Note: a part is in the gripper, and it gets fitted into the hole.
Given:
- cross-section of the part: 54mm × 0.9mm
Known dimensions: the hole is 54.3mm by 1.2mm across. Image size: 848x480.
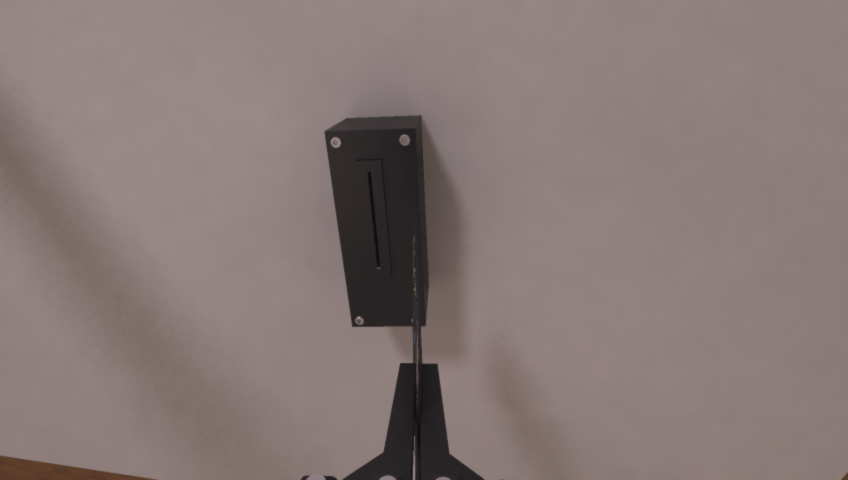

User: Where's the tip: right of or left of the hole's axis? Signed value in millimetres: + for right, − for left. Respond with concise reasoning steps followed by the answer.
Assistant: Tip at (414, 279), hole at (374, 222)
Gap along the axis ≈ 34.2 mm
Pushed straight in, it lands at (418, 247)
Its miss has a component of 49.9 px right
Scale that way ≈ 1.87 px/mm
Offset = 49.9 / 1.87 = 26.7 mm
Answer: 26.7
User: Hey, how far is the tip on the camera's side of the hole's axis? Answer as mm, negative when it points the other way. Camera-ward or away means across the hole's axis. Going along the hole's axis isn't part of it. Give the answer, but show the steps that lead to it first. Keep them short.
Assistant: Tip at (414, 279), hole at (374, 222)
Gap along the axis ≈ 34.2 mm
Pushed straight in, it lands at (418, 247)
Its miss has a component of 12.0 px away from the camera
Scale that way ≈ 1.69 px/mm
Offset = 12.0 / 1.69 = 7.1 mm
Answer: -7.1
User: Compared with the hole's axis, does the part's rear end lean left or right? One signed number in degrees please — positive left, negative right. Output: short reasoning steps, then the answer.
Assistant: Tip at (414, 279)
50 mm back along its center line: (416, 351)
If it were straight, that would be at (403, 350)
The difference has a component of 12.4 px right
At about 2.83 px/mm, that's 12.4 / 2.83 = 4.4 mm
Its rear end leans asin(4.4 / 50) = 5° that way, so its tip points left
Answer: -5
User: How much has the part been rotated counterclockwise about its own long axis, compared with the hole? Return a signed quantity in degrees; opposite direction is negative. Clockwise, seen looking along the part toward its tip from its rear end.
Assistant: -4
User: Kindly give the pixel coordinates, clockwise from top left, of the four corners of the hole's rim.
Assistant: (368, 174), (370, 174), (379, 265), (377, 266)
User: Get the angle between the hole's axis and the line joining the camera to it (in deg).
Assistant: 24 degrees
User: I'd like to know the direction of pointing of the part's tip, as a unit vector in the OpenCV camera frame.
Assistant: [-0.04, -0.42, 0.91]
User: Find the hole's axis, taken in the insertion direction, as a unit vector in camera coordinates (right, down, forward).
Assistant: [0.05, -0.41, 0.91]
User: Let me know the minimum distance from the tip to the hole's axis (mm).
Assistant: 27.7 mm
